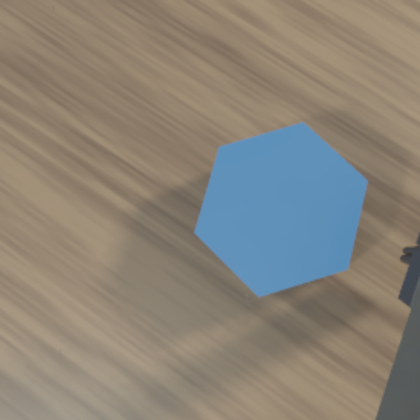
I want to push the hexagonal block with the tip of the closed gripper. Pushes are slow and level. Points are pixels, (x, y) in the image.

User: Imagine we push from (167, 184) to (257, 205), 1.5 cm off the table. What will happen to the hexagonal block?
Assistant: It slides along with almost no turn.
